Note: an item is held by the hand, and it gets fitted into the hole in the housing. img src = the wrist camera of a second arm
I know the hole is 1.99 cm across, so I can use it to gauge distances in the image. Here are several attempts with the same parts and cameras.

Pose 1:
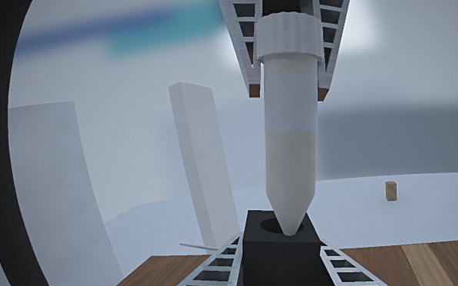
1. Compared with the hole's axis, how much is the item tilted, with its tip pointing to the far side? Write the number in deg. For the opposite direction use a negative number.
2

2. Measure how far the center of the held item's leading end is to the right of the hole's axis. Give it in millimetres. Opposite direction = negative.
3.5
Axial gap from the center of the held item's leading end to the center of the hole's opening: 0.3 mm

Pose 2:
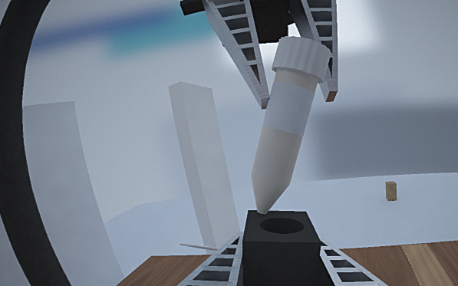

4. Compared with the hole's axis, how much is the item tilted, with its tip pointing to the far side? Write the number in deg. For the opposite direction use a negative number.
2

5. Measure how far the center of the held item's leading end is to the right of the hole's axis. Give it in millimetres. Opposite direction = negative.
-9.7
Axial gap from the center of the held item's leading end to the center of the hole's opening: 1.3 mm

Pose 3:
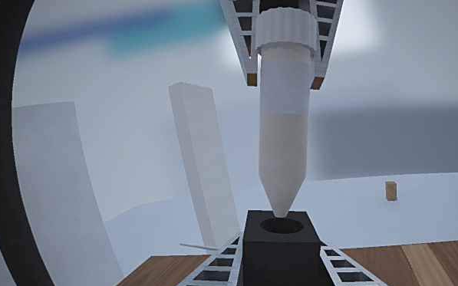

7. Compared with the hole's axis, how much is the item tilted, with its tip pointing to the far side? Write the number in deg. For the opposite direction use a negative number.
-2

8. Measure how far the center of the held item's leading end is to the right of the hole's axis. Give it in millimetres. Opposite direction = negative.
-0.8
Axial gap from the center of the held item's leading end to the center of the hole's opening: 6.2 mm

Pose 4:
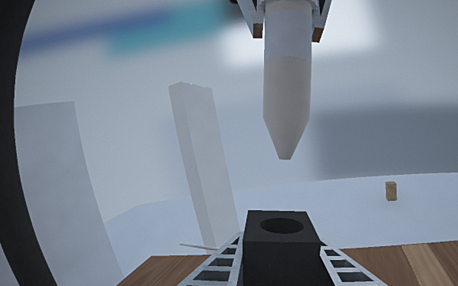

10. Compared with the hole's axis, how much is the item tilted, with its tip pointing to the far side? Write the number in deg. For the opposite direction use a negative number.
0

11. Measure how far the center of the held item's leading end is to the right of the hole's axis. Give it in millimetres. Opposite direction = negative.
0.0
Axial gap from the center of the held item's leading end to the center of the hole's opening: 29.4 mm

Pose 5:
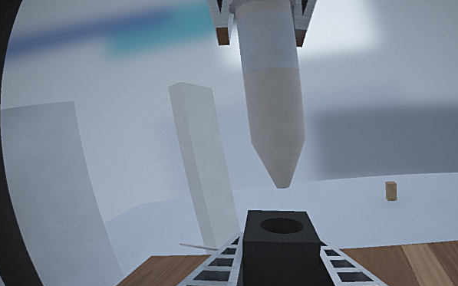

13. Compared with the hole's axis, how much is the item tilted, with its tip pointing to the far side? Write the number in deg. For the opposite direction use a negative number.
2

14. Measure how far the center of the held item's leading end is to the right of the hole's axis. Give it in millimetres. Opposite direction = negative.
-0.3
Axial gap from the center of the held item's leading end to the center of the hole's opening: 20.9 mm

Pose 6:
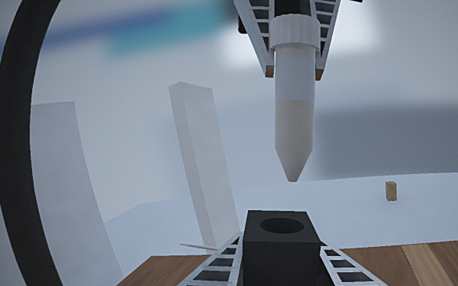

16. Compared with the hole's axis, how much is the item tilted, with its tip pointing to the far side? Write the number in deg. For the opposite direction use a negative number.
3

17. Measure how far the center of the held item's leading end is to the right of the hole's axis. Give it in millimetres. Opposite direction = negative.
4.0
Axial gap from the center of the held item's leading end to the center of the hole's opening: 15.6 mm

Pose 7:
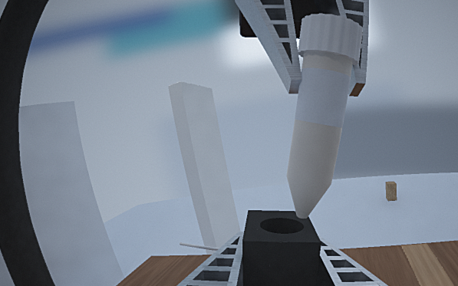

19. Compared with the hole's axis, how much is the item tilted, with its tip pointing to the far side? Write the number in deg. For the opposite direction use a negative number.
4

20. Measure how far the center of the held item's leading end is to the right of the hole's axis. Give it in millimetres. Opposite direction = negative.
8.7
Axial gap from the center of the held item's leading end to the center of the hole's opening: 4.5 mm
